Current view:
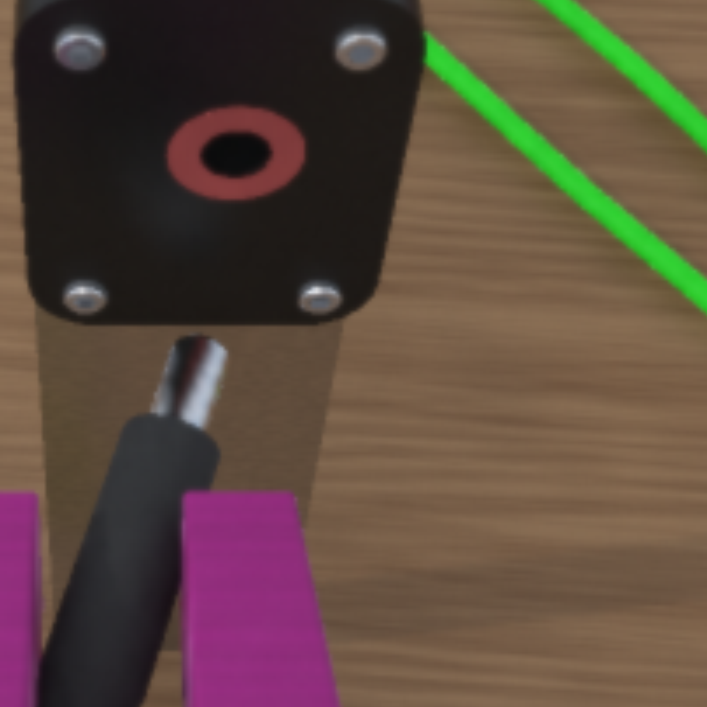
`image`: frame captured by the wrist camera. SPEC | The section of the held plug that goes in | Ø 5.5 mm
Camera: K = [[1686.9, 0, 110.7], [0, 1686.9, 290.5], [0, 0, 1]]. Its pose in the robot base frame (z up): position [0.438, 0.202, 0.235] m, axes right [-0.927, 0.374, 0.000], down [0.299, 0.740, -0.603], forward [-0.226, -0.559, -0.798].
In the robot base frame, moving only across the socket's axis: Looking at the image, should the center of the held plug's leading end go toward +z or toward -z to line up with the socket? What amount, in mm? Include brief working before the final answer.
Move to the right ≈ 3.8 mm, along [-0.92, 0.37, 0.08]
Move away from the viewer ≈ -20.1 mm, along [-0.08, 0.03, -1.00]
z: 3.8 × 0.08 + -20.1 × -1.0 = 20.4 mm
Answer: +z, 20.4 mm
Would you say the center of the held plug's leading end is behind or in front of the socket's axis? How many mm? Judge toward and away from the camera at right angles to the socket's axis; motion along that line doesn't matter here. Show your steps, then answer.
Tip at (203, 347), socket at (236, 154)
Gap along the axis ≈ 6.0 mm
Pushed straight in, it lands at (201, 296)
Its miss has a component of 139.3 px away from the viewer
Scale that way ≈ 6.93 px/mm
Offset = 139.3 / 6.93 = 20.1 mm
Answer: behind, 20.1 mm
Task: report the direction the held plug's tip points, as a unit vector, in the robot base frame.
[-0.63, -0.78, 0.01]
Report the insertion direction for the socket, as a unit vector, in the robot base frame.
[-0.37, -0.93, 0.00]
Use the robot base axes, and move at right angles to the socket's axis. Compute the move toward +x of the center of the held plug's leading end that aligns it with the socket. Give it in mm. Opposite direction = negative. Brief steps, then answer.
Move to the right ≈ 3.8 mm, along [-0.92, 0.37, 0.08]
Move away from the viewer ≈ -20.1 mm, along [-0.08, 0.03, -1.00]
x: 3.8 × -0.92 + -20.1 × -0.08 = -1.9 mm
Answer: -1.9
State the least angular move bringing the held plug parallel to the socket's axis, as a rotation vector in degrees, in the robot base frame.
[1, 0, 17]
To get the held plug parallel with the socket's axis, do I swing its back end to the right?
yes
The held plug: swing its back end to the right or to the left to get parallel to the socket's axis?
right
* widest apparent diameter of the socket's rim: 73 px
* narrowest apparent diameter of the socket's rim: 48 px
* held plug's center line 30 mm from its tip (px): (109, 630)
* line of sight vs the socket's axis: 48°
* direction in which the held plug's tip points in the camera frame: [0.29, -0.77, 0.57]
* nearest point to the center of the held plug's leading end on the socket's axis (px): (239, 207)
